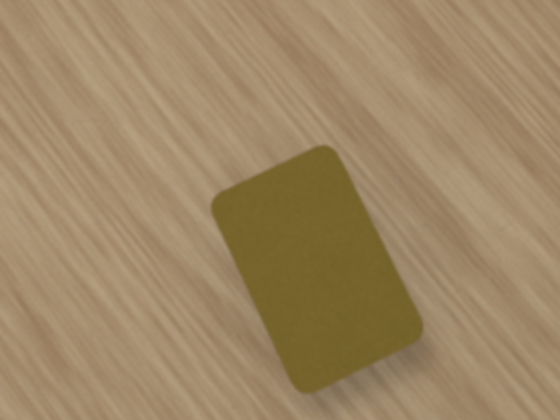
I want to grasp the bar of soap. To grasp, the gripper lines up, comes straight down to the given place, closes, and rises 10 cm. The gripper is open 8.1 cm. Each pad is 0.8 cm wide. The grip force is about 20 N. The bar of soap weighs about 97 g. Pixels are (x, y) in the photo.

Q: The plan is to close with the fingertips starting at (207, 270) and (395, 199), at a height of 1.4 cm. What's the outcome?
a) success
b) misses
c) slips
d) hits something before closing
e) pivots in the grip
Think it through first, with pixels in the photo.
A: Way in: clear.
The fingers overlap it by 1.1 cm from their tips.
Width at the pads: 5.6 cm
Once gripped, the pads press on it about 5° from head-on.
Weight: about 97 g
Center of mass: (315, 269), 1.5 cm horizontally from the middle of where it's gripped
The pads can hold that.
Answer: a
